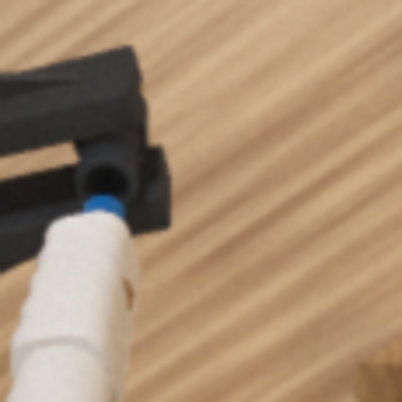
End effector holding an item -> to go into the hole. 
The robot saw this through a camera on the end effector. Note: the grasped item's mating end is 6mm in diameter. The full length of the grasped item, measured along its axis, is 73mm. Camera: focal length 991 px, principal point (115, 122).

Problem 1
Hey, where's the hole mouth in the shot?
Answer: (105, 186)
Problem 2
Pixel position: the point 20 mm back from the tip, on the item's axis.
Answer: (86, 287)
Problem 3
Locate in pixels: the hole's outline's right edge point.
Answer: (128, 188)
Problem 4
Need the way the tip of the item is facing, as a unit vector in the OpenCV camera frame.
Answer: [0.10, -0.39, 0.92]
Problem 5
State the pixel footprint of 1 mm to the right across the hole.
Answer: 6.8
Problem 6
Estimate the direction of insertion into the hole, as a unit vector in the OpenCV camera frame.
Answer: [0.04, -0.46, 0.89]
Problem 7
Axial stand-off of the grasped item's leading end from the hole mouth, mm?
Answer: 6.8 mm
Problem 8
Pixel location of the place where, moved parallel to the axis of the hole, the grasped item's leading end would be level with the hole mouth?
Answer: (106, 185)
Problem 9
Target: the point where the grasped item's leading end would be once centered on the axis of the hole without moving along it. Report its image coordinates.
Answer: (103, 211)
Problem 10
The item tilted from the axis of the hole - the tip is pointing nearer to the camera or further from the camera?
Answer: Further
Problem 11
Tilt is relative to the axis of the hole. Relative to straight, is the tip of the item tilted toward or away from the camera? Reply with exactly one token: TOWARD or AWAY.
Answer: AWAY
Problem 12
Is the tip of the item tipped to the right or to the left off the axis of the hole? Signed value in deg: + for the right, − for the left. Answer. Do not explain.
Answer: +4
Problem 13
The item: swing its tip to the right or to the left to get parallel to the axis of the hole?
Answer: Left
